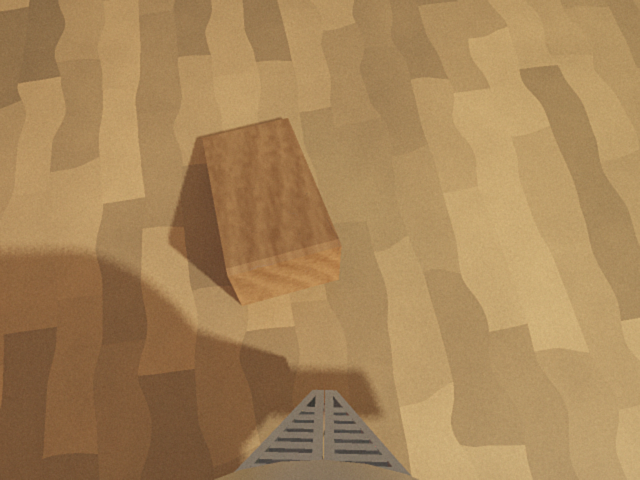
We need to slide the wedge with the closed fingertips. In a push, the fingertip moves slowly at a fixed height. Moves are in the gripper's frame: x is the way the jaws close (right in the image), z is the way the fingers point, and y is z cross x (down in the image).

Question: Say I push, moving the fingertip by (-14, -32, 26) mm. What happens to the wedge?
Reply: It slides along with almost no turn.
